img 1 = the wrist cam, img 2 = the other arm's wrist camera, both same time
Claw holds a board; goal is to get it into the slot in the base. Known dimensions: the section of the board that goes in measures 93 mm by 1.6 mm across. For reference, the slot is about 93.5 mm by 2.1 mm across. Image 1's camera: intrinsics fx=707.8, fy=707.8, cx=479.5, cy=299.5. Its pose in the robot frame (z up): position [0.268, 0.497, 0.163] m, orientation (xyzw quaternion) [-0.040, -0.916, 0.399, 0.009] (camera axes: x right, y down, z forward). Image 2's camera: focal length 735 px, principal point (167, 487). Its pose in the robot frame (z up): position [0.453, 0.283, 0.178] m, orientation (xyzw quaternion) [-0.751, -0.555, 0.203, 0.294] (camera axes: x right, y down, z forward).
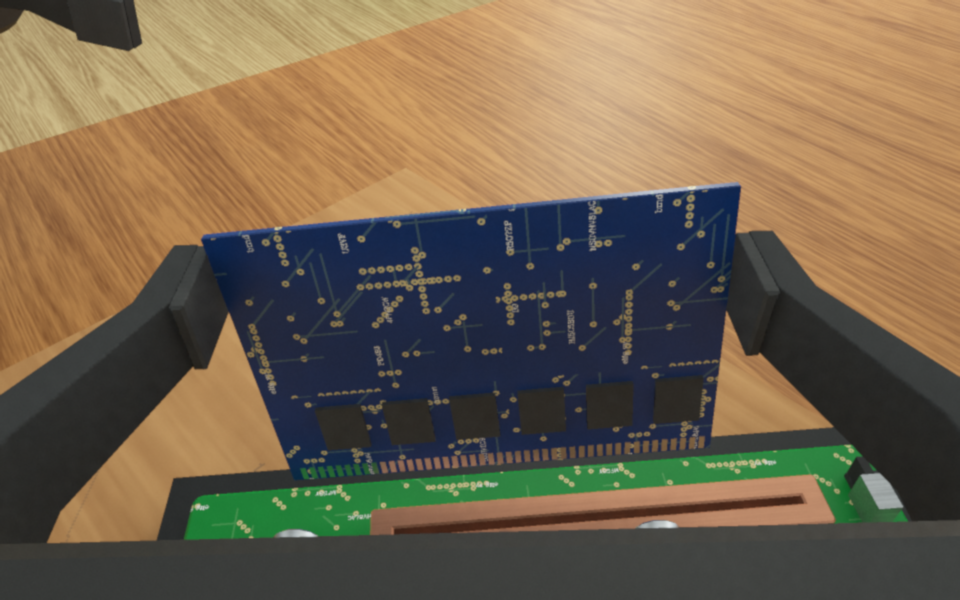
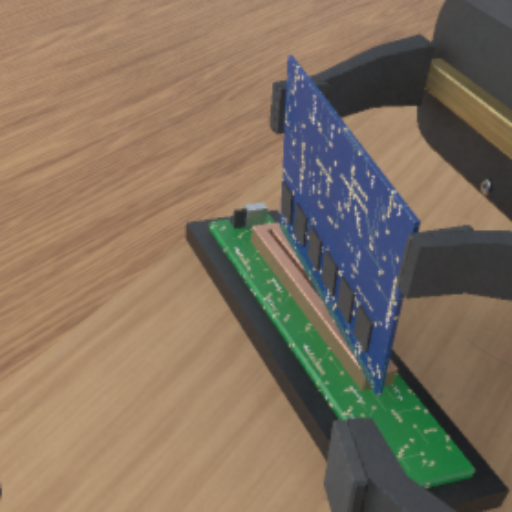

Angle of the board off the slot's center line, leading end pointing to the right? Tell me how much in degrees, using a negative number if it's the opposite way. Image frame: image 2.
4
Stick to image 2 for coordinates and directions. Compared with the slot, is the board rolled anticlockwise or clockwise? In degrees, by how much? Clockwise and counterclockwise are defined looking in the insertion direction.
4 degrees clockwise
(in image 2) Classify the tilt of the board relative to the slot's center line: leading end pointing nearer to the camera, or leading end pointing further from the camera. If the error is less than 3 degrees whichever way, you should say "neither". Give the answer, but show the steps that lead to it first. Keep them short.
Leading end at (325, 303)
50 mm back along its center line: (340, 172)
If it were straight, that would be at (355, 162)
The difference has a component of 10.2 px nearer to the camera
At about 1.48 px/mm, that's 10.2 / 1.48 = 6.9 mm
Its rear end leans asin(6.9 / 50) = 8° that way, so its leading end points further from the camera
Final answer: Further
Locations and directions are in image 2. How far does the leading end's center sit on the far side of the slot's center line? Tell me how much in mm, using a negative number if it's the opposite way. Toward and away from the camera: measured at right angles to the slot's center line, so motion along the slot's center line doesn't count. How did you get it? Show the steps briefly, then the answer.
Image 2: leading end at (325, 303), slot at (317, 289)
Image 1: leading end at (498, 462), slot at (601, 515)
Let g be the gap along the axis, d the offset away from image 2's camera, and s the offset to the right in image 2
s ≈ 3.9 mm
In image 2 it looks -4.2 mm out along the axis: 0.85 g + 0.53 d = -4.2
In image 1 it looks -24.2 mm across the axis (right is positive): 0.98 d - 0.18 s = -24.2
Solving: g = 10.0 mm, d = -24.0 mm
Final answer: -24.0
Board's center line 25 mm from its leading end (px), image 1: (487, 379)
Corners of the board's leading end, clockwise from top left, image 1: (305, 474), (697, 443), (699, 449), (304, 480)
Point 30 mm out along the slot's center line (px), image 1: (616, 435)
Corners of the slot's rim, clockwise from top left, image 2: (269, 232), (274, 231), (375, 359), (370, 360)
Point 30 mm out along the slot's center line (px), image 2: (331, 216)
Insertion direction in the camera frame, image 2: [-0.02, 0.67, 0.75]
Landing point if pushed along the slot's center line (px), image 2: (320, 326)
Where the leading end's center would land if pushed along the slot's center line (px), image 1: (498, 486)
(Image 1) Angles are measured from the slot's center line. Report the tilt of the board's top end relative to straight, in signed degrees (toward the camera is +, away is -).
-7°
